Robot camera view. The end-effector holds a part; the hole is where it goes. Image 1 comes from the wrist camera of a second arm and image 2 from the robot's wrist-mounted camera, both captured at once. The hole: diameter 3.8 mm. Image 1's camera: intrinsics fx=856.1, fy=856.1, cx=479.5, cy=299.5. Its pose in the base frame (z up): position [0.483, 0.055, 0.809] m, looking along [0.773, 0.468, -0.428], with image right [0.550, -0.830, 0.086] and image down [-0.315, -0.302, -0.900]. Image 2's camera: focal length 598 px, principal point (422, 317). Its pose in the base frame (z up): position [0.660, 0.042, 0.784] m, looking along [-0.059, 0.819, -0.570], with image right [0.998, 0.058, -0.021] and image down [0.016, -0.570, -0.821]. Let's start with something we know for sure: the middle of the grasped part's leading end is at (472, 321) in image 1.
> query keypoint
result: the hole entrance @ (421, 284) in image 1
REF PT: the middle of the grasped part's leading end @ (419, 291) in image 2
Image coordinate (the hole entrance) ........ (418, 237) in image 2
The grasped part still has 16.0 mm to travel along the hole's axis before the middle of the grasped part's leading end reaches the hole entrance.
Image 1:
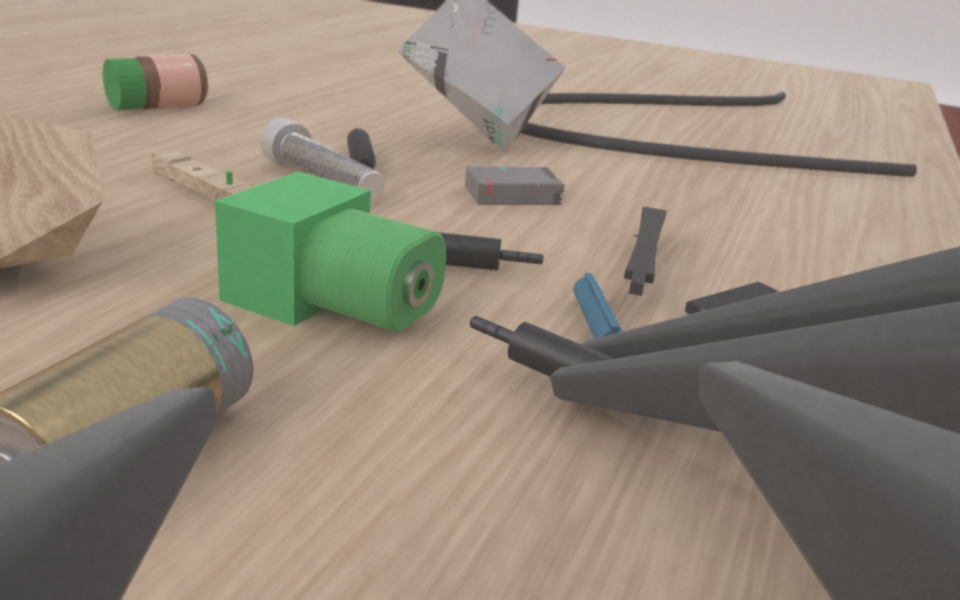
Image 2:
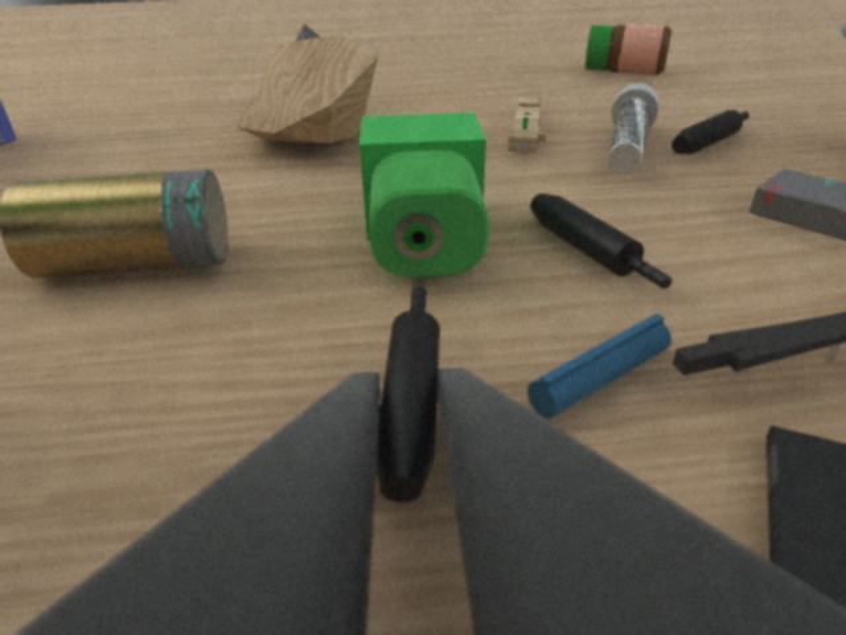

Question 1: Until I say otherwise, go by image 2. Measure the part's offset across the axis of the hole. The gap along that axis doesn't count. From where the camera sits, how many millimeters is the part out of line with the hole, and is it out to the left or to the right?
1.0 mm, to the left

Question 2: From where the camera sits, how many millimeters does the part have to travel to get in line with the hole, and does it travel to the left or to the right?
1.0 mm, to the right

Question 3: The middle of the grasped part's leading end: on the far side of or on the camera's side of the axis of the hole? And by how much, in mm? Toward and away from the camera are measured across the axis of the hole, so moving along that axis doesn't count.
Far side, 5.4 mm
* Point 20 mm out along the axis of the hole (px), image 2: (422, 279)

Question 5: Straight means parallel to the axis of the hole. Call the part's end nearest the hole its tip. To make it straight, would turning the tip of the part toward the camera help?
No

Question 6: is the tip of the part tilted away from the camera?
no
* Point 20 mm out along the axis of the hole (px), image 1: (489, 305)
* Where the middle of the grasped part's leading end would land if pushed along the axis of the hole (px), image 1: (418, 304)
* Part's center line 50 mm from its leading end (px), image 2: (403, 466)
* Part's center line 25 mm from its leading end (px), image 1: (556, 357)

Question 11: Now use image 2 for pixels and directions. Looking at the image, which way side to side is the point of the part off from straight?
Right

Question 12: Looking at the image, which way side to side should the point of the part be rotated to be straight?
Left
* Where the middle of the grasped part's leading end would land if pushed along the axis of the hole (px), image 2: (416, 257)
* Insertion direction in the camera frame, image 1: [-0.88, -0.27, 0.38]
